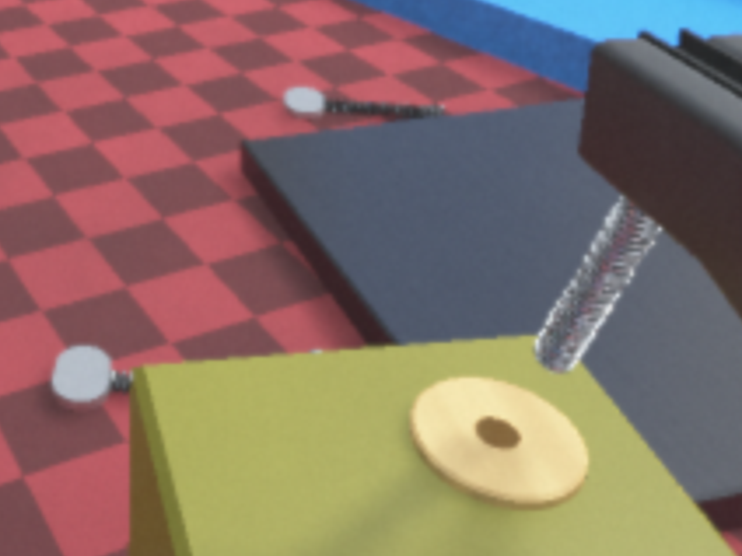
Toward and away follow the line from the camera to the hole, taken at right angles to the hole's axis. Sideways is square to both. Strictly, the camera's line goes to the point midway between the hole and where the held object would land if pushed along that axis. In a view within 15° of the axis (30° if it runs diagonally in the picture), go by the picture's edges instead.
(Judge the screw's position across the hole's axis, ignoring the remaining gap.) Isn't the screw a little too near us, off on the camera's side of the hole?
No
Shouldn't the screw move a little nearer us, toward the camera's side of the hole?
Yes
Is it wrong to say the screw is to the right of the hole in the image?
No
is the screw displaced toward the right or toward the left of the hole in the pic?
toward the right
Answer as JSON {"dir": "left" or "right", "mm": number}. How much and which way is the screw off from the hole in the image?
{"dir": "right", "mm": 4.0}
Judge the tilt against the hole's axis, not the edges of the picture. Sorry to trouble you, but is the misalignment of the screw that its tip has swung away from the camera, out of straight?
Yes
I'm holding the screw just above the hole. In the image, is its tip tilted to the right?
No
